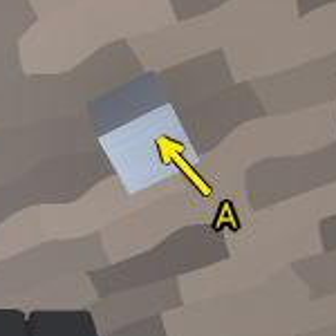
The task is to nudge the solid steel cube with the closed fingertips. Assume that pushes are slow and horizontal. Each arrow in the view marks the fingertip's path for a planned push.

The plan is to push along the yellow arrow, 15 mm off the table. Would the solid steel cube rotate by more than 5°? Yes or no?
Yes
